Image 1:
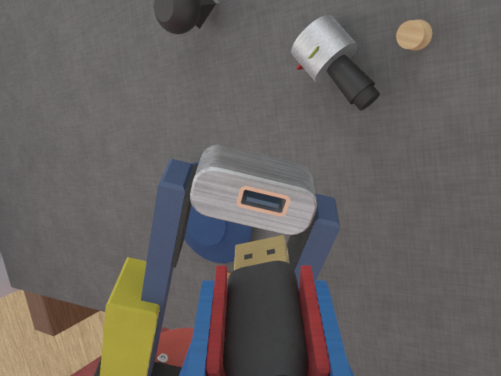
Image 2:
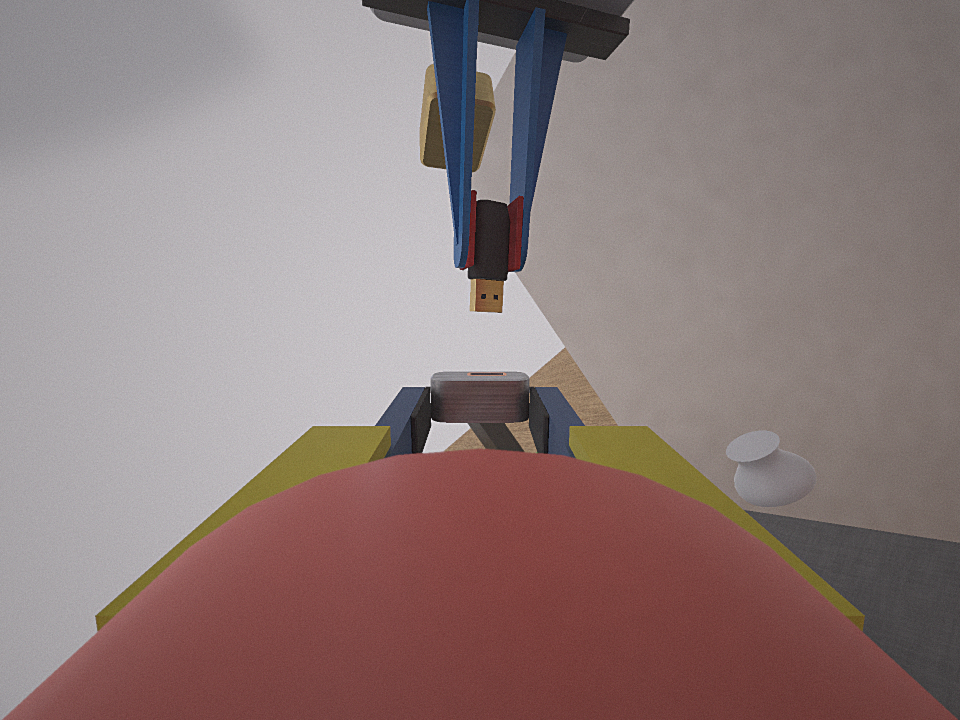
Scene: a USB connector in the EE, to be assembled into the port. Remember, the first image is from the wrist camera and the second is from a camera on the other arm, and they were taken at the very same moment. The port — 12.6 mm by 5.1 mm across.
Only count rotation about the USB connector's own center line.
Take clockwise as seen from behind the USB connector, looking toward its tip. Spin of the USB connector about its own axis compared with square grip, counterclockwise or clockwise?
counterclockwise

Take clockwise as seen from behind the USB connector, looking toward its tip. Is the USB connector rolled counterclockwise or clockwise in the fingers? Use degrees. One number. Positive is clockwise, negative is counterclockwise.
-15

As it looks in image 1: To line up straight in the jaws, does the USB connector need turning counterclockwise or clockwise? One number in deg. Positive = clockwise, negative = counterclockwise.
15
